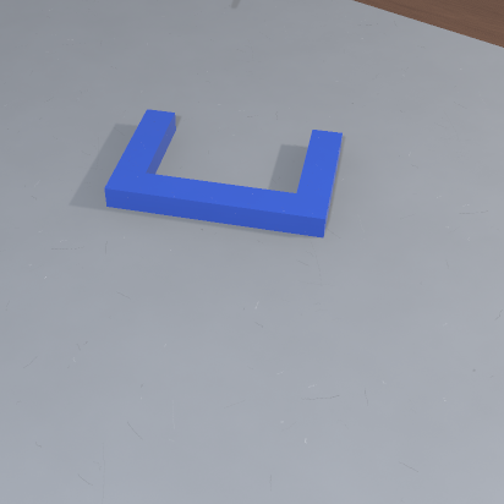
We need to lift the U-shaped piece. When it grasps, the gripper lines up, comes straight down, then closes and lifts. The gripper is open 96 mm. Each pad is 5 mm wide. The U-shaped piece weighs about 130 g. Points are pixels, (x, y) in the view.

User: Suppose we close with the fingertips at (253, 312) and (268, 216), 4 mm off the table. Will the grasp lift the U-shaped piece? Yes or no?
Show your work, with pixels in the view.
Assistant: Way in: a finger hits the U-shaped piece at (266, 200).
Answer: No
